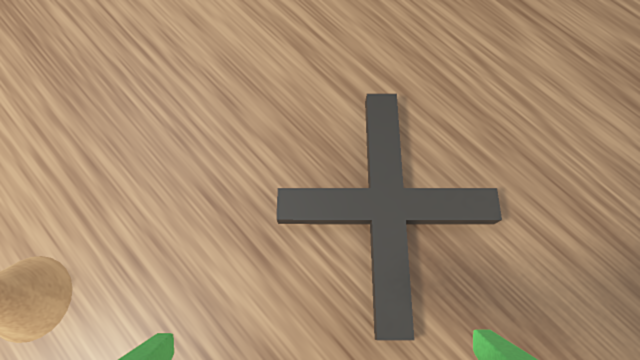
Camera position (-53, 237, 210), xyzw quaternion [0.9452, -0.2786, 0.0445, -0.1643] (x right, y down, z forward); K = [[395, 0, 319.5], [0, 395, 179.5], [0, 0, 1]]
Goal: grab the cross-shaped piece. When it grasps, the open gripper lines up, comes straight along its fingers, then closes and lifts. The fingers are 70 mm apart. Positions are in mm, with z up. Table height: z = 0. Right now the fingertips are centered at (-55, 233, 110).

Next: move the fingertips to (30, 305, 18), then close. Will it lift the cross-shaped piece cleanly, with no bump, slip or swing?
No
